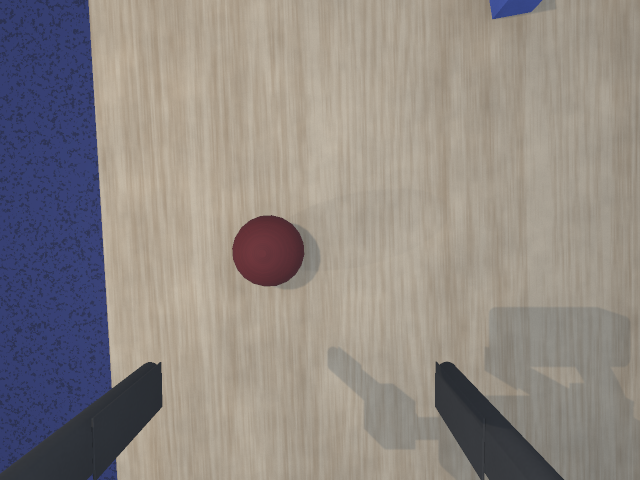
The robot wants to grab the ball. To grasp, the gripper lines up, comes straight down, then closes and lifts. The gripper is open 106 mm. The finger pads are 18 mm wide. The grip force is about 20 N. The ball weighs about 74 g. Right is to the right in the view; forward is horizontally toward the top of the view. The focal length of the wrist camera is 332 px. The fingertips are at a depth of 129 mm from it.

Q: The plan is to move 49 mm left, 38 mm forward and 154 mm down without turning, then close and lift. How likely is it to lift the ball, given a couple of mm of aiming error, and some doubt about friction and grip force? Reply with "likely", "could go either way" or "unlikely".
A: could go either way

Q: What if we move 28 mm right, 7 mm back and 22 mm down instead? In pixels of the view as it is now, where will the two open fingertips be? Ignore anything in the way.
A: (246, 375) and (479, 375)

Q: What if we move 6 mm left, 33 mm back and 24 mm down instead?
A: (176, 428) and (404, 428)
